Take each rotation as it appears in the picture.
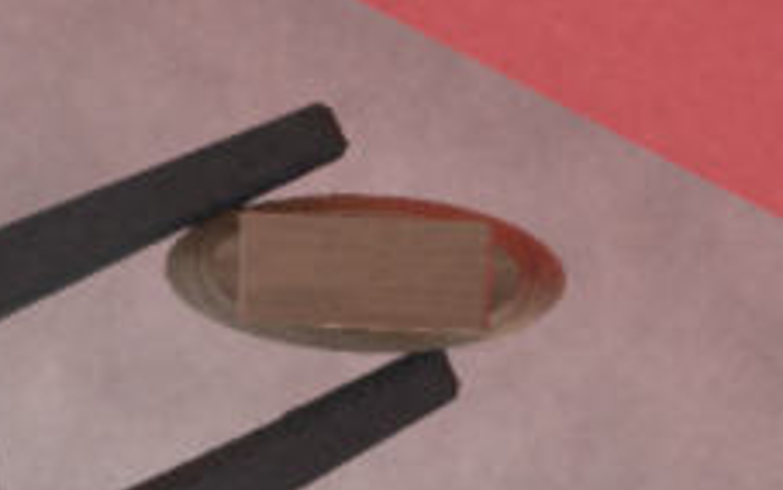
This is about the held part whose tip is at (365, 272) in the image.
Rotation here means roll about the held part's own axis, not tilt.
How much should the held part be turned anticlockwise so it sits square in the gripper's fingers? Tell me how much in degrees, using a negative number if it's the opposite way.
28

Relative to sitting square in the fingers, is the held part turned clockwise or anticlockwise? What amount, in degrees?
Clockwise, 28 degrees
